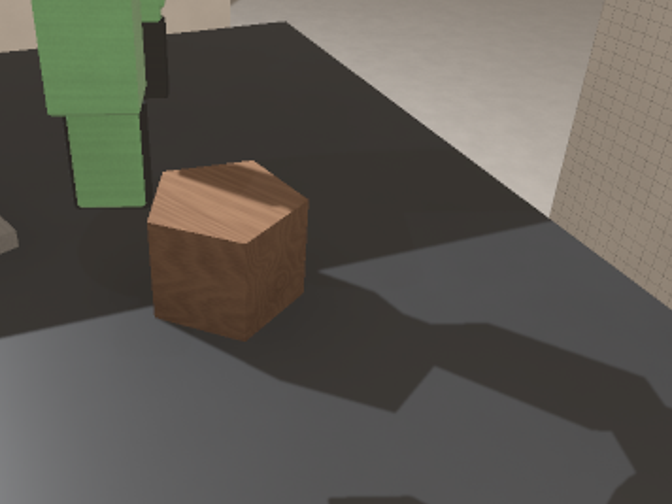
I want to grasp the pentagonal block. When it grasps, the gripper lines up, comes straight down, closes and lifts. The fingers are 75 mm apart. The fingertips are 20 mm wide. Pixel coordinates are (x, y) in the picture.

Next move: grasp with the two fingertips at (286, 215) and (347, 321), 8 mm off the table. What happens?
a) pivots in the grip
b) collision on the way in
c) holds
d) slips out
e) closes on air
d
